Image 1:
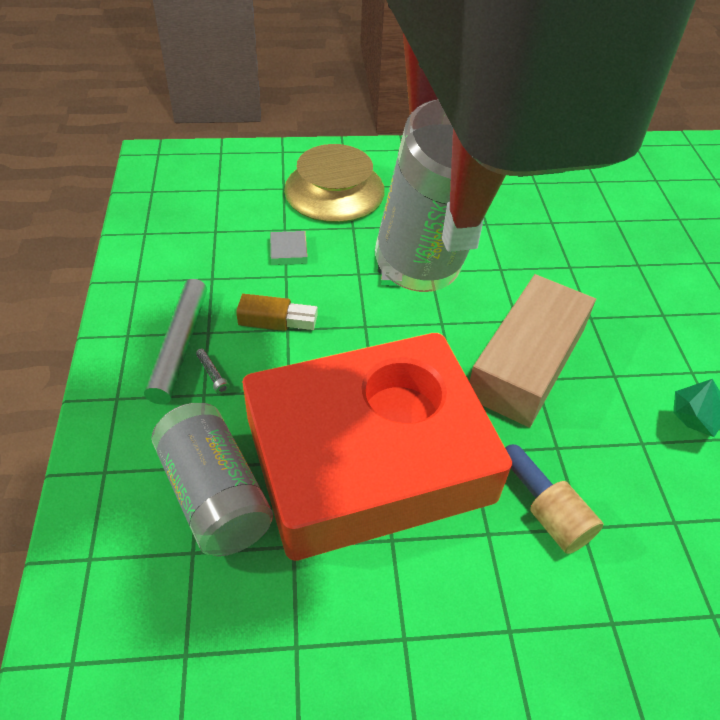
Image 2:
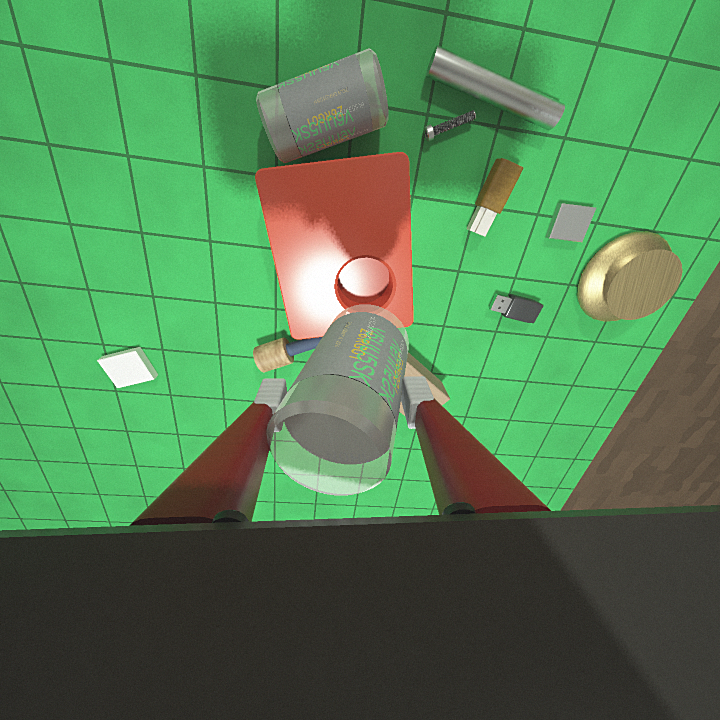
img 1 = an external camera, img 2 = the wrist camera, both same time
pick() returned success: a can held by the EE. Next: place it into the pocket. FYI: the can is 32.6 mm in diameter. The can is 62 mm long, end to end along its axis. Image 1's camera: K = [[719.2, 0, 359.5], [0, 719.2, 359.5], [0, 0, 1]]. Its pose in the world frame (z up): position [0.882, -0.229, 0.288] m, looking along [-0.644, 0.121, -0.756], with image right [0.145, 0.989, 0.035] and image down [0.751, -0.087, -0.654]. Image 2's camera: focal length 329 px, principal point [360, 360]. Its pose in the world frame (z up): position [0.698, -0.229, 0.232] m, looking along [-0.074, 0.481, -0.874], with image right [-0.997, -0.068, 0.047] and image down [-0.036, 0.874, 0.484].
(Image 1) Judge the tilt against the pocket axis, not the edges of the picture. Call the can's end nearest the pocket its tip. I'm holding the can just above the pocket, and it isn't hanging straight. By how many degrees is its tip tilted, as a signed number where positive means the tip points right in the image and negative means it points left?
-7°
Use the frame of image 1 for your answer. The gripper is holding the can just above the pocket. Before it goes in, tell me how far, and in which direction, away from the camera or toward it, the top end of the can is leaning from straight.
12 degrees, toward the camera
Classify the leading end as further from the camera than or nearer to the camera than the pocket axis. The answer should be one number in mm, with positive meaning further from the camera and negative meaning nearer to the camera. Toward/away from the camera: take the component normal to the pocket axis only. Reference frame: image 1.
-4
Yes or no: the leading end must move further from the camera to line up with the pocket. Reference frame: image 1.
Yes
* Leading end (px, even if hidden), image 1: [417, 257]
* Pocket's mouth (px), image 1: [404, 389]
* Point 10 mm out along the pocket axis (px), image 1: [406, 375]
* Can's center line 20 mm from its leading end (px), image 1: [429, 223]
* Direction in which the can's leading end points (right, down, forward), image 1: [-0.13, 0.46, 0.88]
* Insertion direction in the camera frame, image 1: [-0.03, 0.65, 0.76]
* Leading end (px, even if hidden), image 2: [368, 340]
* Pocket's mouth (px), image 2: [365, 287]
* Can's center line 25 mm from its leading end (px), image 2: [355, 374]
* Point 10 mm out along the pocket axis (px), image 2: [366, 291]
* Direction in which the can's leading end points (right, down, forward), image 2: [0.20, -0.51, 0.84]
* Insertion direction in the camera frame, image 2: [-0.05, -0.48, 0.87]
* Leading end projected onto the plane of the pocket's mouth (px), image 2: [359, 282]
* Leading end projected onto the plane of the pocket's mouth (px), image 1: [400, 396]
